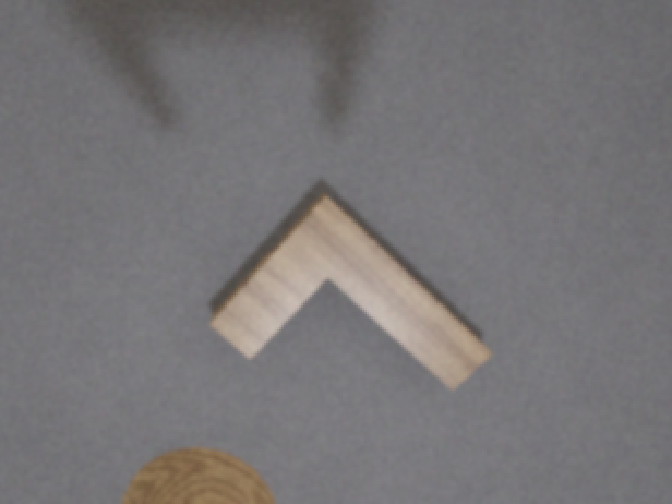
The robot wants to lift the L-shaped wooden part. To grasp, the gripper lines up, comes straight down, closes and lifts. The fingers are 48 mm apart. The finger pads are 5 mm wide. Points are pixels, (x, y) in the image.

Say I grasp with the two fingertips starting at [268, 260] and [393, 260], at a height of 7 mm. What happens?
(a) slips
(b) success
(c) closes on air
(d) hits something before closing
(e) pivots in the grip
d
